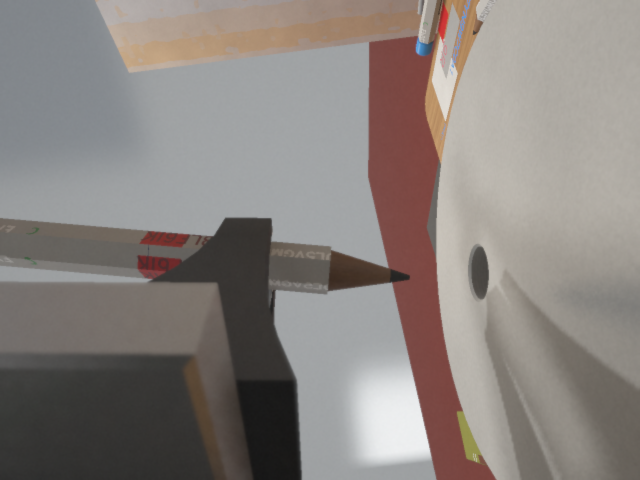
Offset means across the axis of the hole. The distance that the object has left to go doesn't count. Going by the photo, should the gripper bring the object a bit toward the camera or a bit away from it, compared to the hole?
A bit away from the camera, 1 mm.
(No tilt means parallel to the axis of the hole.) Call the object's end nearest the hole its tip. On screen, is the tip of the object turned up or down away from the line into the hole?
down
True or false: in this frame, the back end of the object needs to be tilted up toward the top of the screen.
False
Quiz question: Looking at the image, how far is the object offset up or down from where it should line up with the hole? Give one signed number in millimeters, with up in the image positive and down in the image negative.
-1 mm
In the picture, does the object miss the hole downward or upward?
It misses downward in the picture.
